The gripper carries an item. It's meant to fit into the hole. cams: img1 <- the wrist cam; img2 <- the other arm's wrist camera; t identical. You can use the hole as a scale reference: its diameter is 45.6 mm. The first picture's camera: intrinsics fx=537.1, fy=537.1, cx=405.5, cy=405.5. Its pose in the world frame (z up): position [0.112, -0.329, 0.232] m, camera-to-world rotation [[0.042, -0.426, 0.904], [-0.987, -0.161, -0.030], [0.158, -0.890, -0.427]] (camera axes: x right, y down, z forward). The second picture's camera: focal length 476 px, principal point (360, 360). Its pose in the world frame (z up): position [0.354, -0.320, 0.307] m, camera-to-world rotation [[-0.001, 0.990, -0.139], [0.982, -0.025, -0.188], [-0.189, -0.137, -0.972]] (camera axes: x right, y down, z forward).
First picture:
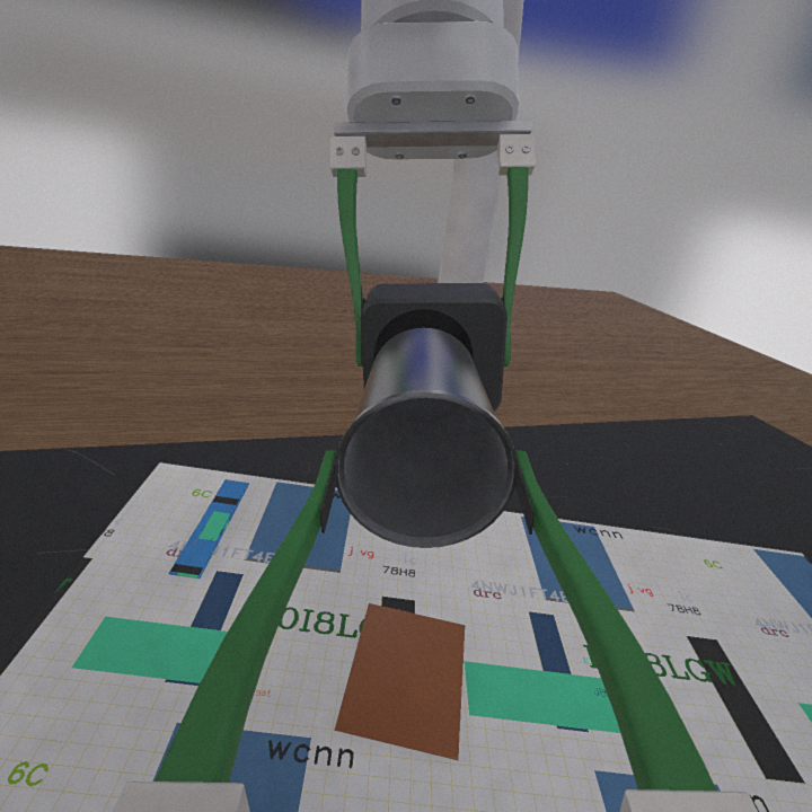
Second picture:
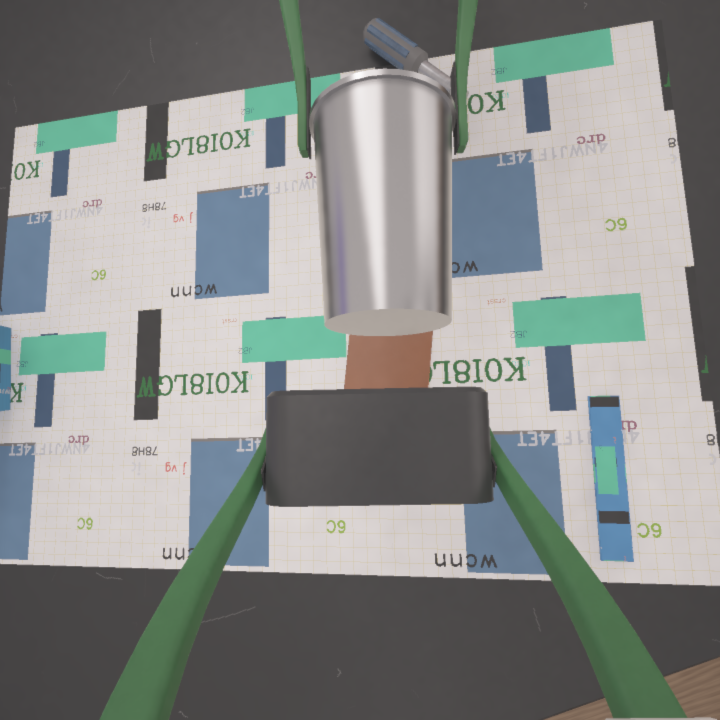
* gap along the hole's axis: 24.0 mm
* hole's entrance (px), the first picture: (423, 358)
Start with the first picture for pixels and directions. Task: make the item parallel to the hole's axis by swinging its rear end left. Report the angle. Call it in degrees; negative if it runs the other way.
0
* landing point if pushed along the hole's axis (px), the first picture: (423, 358)
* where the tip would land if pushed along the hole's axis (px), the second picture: (389, 394)
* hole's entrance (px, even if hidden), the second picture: (389, 394)
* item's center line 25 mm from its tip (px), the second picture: (385, 254)
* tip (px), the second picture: (387, 324)
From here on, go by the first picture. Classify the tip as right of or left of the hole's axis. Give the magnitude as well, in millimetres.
0.0 mm
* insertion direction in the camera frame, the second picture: [0.02, 0.99, -0.14]
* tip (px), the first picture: (423, 377)
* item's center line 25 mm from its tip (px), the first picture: (424, 403)
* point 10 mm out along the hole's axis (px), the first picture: (423, 365)
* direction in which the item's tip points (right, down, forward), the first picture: [0.02, -0.43, 0.90]
